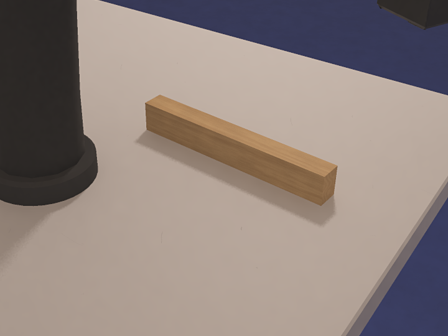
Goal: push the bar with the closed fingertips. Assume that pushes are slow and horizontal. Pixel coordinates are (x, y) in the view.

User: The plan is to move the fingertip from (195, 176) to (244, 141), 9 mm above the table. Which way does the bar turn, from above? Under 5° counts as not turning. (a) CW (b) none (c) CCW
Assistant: a
